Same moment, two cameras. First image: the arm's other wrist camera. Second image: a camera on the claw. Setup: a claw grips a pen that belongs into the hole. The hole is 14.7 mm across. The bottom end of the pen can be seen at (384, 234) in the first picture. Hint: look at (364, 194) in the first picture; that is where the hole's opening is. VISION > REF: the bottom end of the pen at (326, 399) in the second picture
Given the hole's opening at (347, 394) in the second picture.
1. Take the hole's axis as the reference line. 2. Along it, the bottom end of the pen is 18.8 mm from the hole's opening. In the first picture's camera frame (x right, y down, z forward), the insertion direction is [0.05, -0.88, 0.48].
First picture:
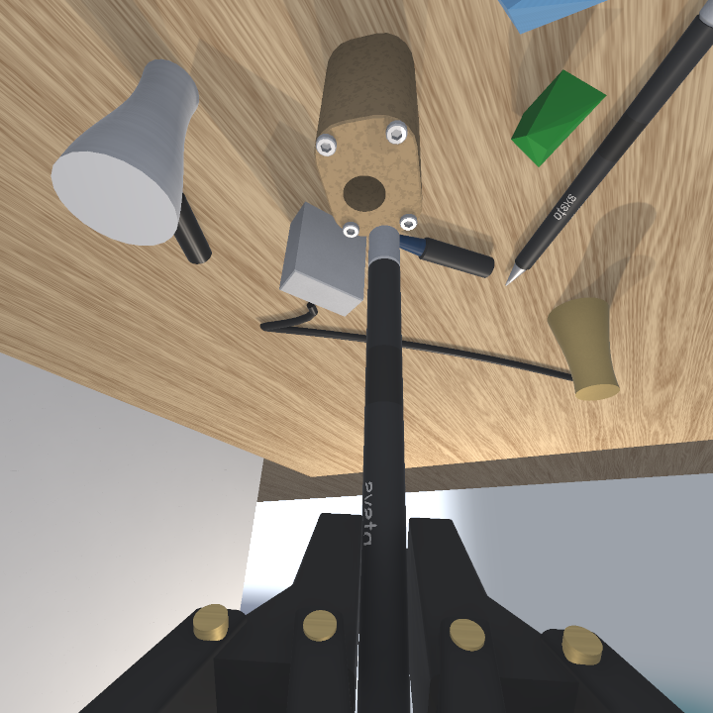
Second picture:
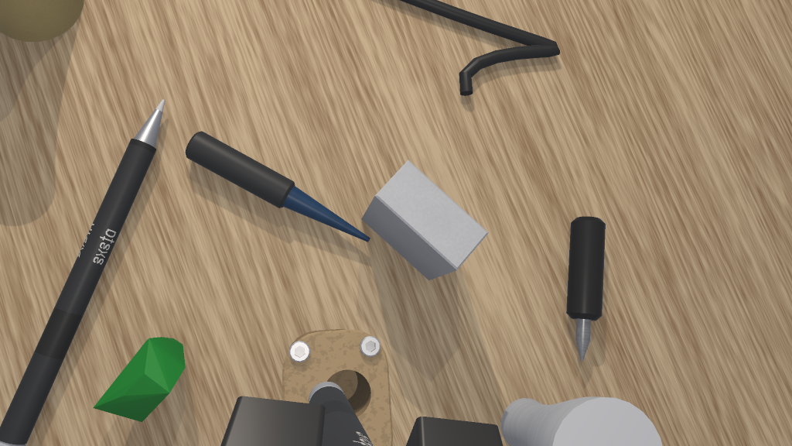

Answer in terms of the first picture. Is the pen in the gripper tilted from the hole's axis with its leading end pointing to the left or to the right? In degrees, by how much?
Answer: 1° left
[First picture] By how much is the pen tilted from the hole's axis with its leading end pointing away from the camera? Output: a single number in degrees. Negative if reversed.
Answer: 0
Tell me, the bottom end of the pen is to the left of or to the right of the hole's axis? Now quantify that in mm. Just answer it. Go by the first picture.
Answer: 7.0 mm right
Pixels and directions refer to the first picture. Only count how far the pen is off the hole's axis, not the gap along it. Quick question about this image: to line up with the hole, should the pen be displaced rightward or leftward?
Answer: It should be displaced leftward.
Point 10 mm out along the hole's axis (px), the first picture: (363, 215)
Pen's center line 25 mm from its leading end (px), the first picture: (384, 297)
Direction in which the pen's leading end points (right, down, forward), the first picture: [0.04, -0.88, 0.48]
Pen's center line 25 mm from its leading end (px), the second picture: (330, 412)
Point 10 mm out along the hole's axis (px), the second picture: (349, 398)
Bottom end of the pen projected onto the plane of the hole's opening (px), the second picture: (323, 392)
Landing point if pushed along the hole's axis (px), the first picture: (385, 194)
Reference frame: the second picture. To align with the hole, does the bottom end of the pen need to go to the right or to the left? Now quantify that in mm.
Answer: 7.0 mm right
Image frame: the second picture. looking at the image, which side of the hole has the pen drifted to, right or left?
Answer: left
